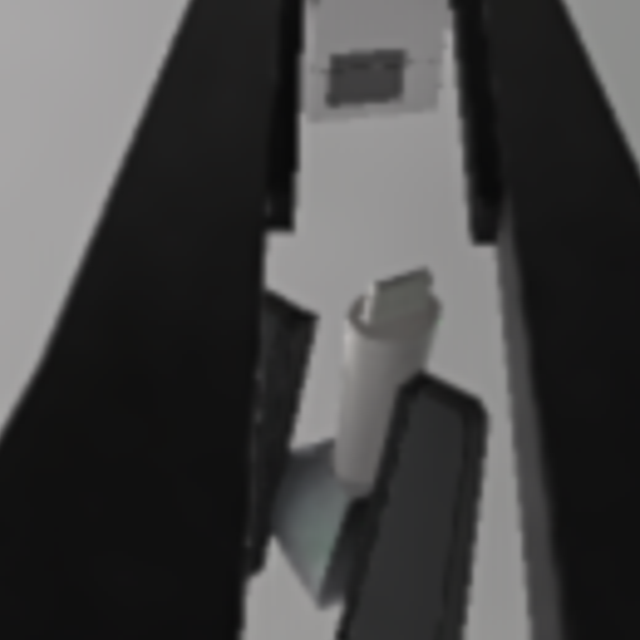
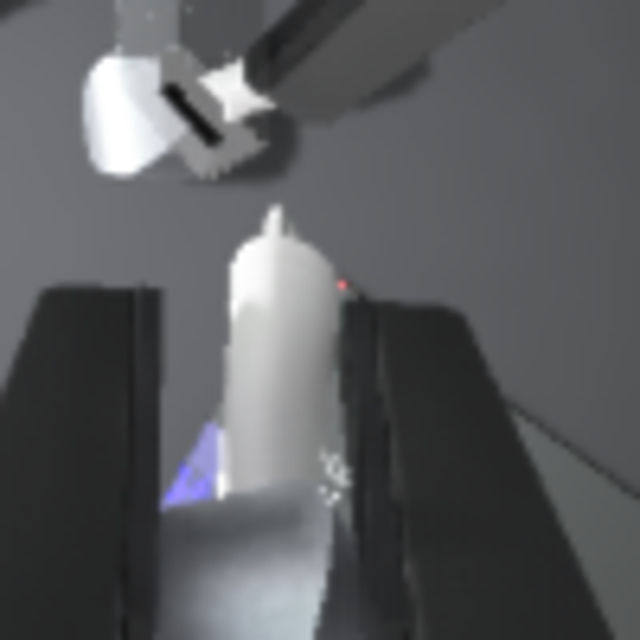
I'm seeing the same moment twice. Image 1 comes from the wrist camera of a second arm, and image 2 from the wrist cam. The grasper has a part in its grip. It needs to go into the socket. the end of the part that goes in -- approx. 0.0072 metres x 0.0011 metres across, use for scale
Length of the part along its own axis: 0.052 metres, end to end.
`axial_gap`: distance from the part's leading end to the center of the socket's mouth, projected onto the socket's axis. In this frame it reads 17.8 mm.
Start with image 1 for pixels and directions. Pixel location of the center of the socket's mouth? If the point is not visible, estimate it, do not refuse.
(363, 99)
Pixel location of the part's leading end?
(401, 278)
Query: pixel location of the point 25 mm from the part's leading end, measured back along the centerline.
(373, 429)
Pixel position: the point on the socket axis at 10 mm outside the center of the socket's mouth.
(355, 178)
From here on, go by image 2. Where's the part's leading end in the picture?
(291, 236)
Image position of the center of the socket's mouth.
(191, 116)
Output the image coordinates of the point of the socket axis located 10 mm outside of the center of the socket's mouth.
(189, 189)
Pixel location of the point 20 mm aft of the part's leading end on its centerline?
(275, 424)
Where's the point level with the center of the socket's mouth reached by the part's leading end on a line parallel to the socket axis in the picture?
(287, 102)
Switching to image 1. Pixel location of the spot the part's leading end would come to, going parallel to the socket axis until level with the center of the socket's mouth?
(419, 140)
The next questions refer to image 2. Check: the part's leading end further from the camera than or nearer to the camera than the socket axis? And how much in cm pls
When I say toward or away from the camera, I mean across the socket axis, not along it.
0.15 cm nearer
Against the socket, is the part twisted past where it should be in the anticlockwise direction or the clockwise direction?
clockwise
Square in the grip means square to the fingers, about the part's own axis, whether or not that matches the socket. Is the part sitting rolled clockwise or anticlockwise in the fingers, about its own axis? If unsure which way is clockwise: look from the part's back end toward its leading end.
Anticlockwise
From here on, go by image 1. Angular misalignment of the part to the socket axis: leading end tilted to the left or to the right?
Right
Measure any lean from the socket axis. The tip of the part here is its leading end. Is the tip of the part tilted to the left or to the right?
The tip is tilted to the right.
